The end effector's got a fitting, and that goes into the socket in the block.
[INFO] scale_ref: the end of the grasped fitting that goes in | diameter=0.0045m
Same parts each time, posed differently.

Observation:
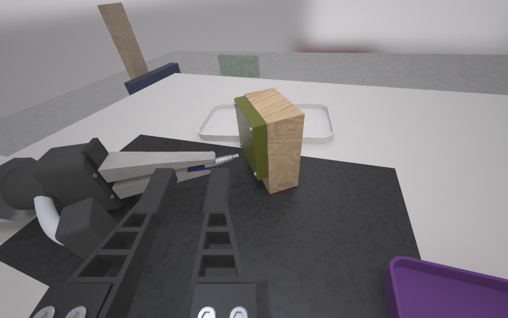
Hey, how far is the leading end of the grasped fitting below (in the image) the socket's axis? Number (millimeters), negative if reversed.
3.3

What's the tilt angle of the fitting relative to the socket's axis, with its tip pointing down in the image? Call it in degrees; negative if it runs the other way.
-2
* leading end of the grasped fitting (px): (238, 155)
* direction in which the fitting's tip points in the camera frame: [0.95, -0.29, 0.14]

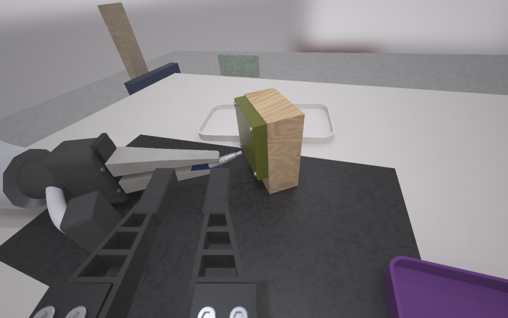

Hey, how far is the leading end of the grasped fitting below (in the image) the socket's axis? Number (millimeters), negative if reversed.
0.9

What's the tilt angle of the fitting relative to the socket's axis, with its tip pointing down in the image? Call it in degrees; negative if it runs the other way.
-8
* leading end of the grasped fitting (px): (241, 152)
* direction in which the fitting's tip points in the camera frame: [0.92, -0.39, 0.05]

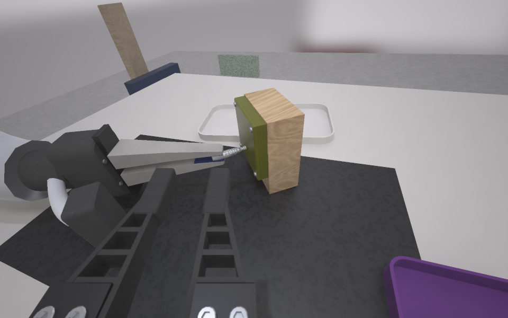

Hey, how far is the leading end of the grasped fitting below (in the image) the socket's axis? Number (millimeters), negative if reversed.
-3.1

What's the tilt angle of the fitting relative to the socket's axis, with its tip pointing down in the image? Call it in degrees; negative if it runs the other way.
-3
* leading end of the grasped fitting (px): (245, 147)
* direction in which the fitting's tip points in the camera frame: [0.93, -0.31, 0.21]

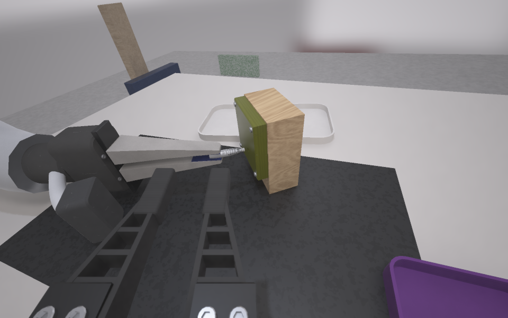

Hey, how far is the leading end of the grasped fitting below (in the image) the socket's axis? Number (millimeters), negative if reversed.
-1.4

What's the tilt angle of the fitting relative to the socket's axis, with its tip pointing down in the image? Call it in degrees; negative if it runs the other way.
4
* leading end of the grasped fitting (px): (244, 149)
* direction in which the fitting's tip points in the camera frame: [0.96, -0.19, 0.19]

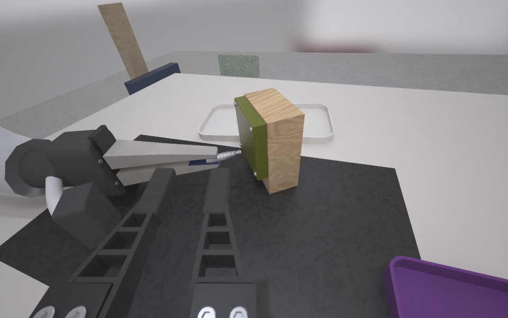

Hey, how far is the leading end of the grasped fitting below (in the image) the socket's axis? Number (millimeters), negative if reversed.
0.0

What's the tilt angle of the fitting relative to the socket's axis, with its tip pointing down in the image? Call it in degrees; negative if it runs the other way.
0
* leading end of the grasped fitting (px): (240, 151)
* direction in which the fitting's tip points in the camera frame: [0.95, -0.26, 0.17]

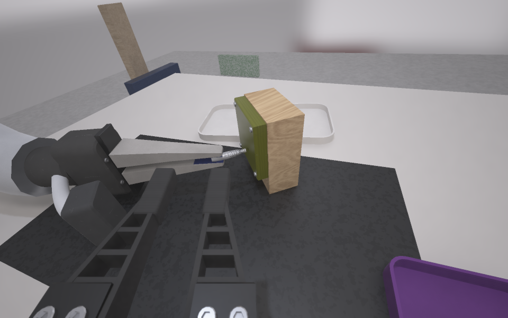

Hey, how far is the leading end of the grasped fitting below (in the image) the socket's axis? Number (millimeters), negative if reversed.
-0.1

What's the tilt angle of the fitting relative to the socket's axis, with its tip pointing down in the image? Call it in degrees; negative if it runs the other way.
0
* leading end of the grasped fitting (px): (245, 150)
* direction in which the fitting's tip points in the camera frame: [0.95, -0.26, 0.17]

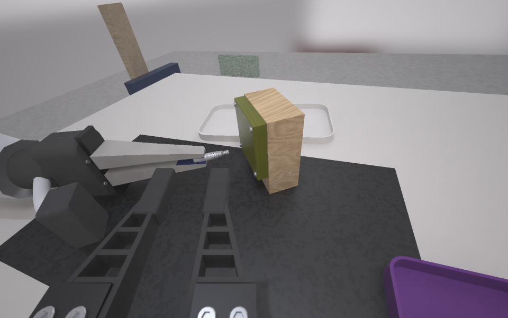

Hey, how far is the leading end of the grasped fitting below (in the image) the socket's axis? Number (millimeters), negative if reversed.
-3.4

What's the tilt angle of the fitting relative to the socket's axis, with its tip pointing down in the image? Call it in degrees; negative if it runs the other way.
1
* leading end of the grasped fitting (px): (228, 151)
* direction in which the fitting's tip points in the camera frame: [0.96, -0.23, 0.16]

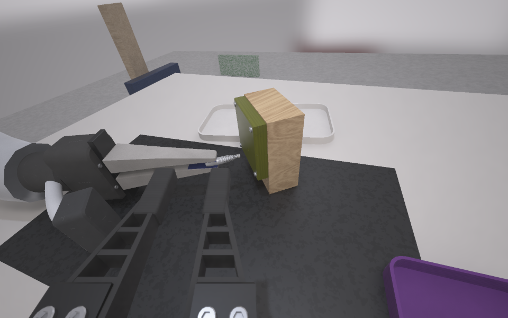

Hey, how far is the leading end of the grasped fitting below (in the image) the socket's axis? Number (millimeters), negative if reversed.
4.2

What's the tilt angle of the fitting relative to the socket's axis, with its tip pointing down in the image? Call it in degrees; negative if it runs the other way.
1
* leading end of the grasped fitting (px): (239, 155)
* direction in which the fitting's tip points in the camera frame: [0.94, -0.24, 0.23]
